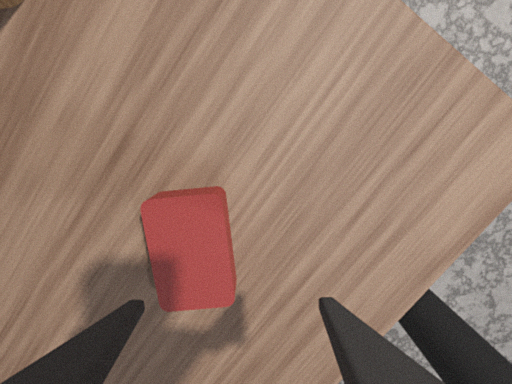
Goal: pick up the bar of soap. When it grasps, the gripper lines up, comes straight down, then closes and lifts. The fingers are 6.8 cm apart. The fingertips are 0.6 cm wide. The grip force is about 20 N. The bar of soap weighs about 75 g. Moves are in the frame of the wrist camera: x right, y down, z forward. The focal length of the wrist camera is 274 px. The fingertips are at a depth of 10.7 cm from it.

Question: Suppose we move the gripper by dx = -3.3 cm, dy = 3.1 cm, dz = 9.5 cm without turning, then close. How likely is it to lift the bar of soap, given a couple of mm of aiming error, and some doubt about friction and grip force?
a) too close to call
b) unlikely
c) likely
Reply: a

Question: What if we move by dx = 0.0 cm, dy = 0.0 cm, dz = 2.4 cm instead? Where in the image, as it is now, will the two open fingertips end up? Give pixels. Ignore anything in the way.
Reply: (164, 284) and (307, 282)

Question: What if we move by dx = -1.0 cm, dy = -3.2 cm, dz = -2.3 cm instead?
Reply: (81, 231) and (302, 228)
